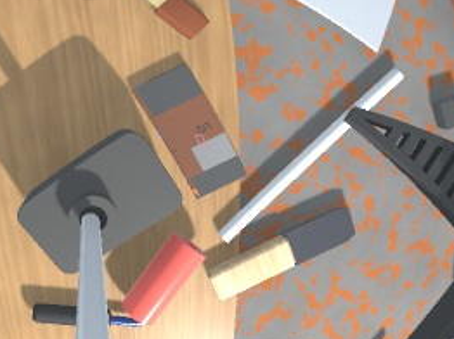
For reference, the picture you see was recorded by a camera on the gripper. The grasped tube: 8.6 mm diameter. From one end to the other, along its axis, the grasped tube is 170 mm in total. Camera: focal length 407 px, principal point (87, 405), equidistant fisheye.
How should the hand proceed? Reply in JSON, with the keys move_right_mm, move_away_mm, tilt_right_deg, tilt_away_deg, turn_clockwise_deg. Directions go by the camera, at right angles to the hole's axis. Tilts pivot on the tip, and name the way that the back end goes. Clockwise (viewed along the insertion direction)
{"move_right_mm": 1.4, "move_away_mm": -1.1, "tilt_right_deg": 0, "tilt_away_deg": 0, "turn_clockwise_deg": 0}
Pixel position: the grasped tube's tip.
(90, 221)
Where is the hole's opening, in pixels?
(93, 219)
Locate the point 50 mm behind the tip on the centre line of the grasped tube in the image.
(91, 259)
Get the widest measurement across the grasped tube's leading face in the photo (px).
18 px
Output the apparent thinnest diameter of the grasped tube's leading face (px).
17 px
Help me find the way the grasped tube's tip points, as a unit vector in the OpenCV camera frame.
[0.00, -0.67, 0.74]
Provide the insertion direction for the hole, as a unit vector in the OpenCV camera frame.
[0.00, -0.66, 0.75]
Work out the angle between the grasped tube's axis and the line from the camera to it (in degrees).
16°
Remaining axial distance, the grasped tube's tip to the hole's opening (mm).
Can't tell exactly from this far: about 0 to 4 mm. A closer look would settle it.
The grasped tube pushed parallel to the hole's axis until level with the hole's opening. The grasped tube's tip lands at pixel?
(90, 221)
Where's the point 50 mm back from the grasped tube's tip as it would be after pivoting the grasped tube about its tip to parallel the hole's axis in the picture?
(91, 258)
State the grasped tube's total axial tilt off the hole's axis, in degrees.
0°
